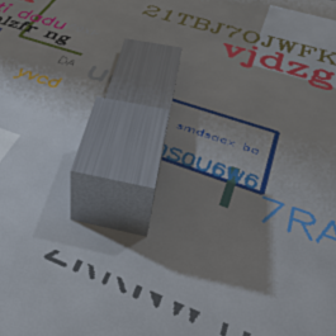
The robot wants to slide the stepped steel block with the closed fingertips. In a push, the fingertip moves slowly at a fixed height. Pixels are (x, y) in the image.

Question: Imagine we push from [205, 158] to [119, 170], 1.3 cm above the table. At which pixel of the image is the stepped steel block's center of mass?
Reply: [129, 134]

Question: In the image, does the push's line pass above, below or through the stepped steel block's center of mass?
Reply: Below it

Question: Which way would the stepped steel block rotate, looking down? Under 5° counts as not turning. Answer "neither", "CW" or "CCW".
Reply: CW
